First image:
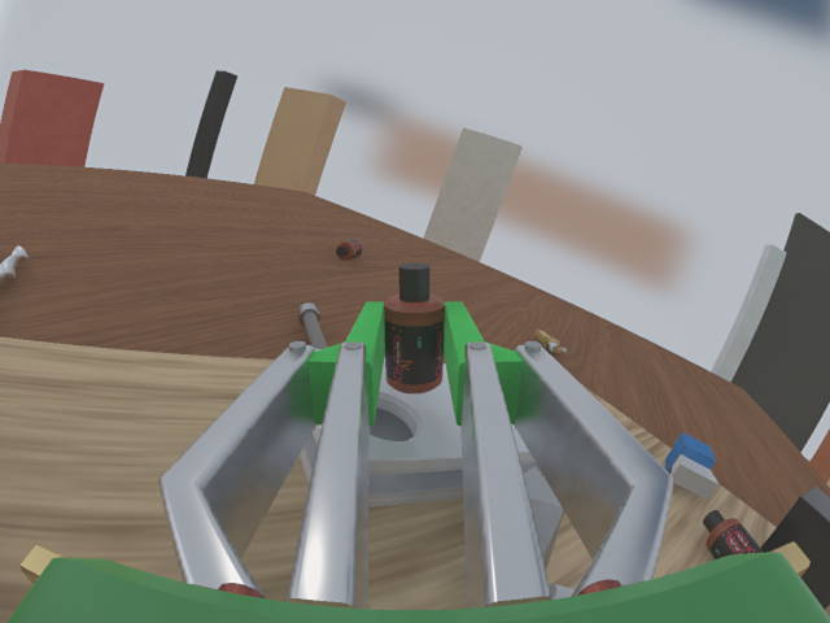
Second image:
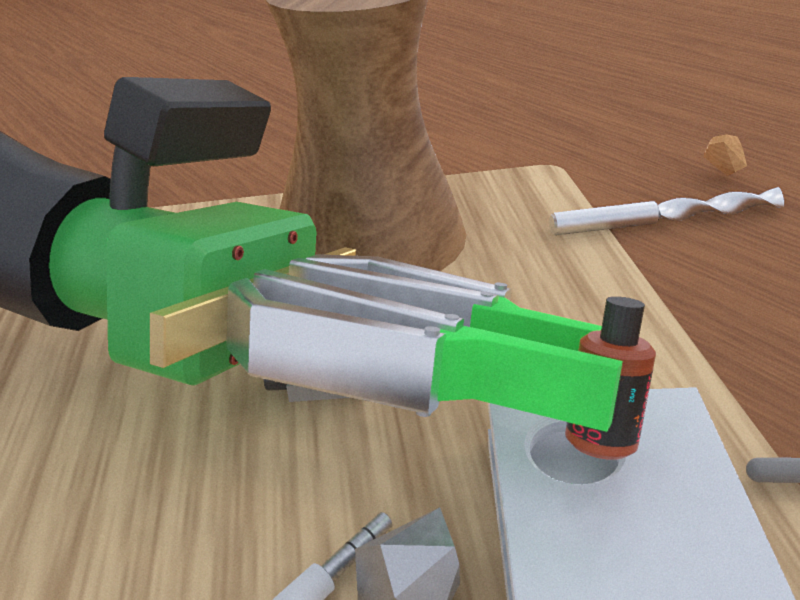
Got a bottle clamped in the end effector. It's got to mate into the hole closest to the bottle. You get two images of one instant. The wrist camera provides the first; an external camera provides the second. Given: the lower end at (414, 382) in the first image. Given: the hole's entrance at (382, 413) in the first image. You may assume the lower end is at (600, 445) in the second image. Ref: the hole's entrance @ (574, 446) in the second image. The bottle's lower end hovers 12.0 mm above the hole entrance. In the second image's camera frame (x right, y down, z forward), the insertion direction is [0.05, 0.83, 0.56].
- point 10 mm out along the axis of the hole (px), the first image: (391, 392)
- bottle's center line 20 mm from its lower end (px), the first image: (414, 335)
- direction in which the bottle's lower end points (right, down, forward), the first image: [0.00, 0.95, 0.30]
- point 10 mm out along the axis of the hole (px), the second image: (576, 424)
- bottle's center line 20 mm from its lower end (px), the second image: (610, 385)
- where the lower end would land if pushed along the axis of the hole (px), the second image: (596, 472)
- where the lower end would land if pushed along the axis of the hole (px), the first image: (404, 407)

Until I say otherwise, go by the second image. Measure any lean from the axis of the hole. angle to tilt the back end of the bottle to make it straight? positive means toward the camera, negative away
+19°

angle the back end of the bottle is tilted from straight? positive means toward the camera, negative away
-19°

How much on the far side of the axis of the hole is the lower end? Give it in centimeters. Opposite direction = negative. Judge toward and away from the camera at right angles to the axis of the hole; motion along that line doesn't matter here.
-1.02

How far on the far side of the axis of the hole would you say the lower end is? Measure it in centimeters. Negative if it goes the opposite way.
-1.02

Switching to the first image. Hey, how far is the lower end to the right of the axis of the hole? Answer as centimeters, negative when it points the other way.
0.70
